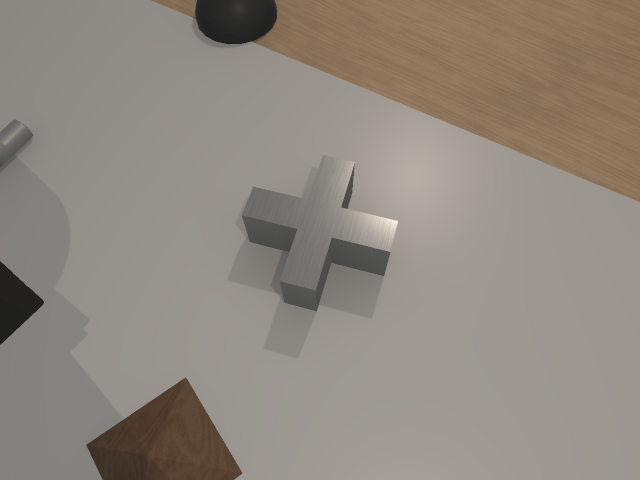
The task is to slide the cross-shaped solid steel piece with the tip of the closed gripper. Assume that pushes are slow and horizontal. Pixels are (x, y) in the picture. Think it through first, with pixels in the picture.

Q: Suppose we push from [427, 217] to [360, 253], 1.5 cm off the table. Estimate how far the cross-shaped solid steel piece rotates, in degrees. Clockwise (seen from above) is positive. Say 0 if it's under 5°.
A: Center of mass: [319, 232]
Looking along the push, its line passes 2.2 cm left of the center of mass.
Pushing on the left turns it clockwise.
Answer: 30
